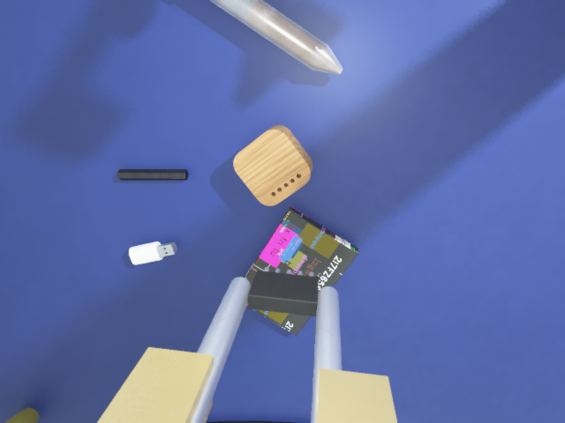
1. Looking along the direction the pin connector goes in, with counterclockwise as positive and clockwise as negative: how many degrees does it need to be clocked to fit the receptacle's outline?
41.5°
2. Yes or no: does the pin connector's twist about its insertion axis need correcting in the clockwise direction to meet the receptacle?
No
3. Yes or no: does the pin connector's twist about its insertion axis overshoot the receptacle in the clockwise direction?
Yes
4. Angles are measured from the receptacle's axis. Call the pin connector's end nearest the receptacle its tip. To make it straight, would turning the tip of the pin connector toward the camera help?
Yes
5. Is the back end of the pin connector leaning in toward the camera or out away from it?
toward
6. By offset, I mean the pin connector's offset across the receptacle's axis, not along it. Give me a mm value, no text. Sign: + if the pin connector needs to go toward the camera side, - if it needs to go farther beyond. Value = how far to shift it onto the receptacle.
12.2
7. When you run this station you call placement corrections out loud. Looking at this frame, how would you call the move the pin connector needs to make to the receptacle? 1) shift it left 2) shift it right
1
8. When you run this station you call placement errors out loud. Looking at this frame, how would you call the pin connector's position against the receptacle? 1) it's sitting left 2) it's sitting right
2
